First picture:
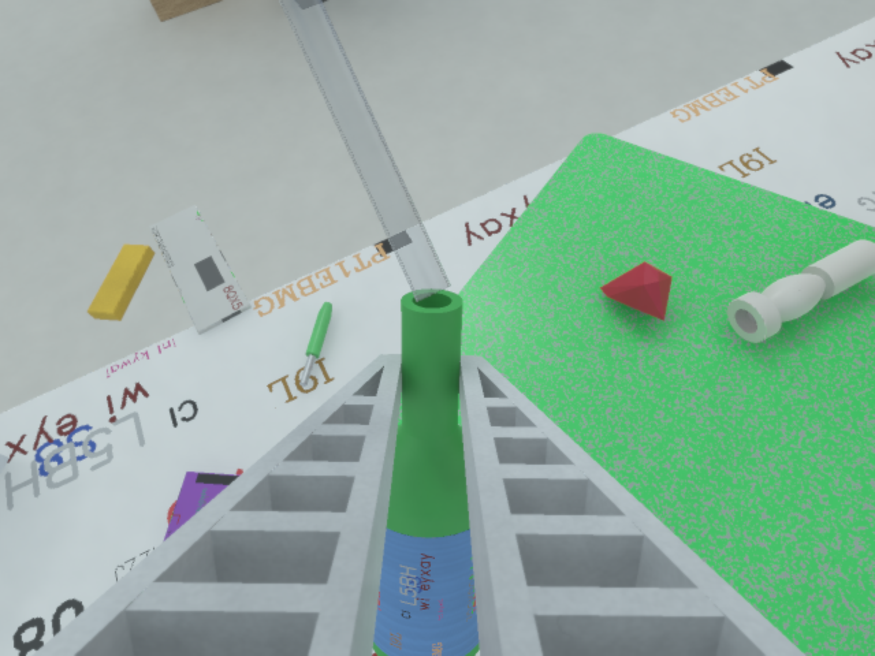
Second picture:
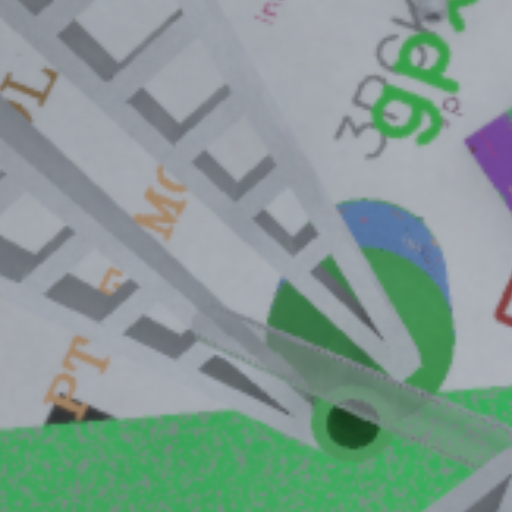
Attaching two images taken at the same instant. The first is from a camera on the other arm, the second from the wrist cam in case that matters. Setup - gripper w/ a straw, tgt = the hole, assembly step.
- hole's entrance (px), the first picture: (431, 300)
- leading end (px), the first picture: (433, 293)
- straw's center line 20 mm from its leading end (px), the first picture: (379, 173)
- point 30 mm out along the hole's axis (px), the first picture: (434, 150)
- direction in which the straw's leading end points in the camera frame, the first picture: [0.41, 0.91, 0.04]
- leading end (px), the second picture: (210, 323)
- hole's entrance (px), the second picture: (353, 424)
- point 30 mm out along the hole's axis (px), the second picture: (345, 501)
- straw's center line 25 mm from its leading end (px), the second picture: (304, 365)
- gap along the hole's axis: 13 mm
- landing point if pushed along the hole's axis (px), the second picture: (222, 299)
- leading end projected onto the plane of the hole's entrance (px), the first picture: (432, 366)

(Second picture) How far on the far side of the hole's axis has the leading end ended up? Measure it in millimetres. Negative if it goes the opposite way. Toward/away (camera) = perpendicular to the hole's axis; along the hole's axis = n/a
-14

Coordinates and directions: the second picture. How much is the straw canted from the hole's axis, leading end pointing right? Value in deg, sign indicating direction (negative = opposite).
-33

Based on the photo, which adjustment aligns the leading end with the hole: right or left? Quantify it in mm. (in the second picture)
23 mm right

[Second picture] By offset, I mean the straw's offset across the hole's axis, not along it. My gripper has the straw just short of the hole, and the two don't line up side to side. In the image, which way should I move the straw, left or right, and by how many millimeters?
Right, 23 mm

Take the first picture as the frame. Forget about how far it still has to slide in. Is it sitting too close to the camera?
Yes

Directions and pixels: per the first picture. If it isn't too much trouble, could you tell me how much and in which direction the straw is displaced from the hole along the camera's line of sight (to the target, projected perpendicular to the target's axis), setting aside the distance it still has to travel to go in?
27 mm toward the camera
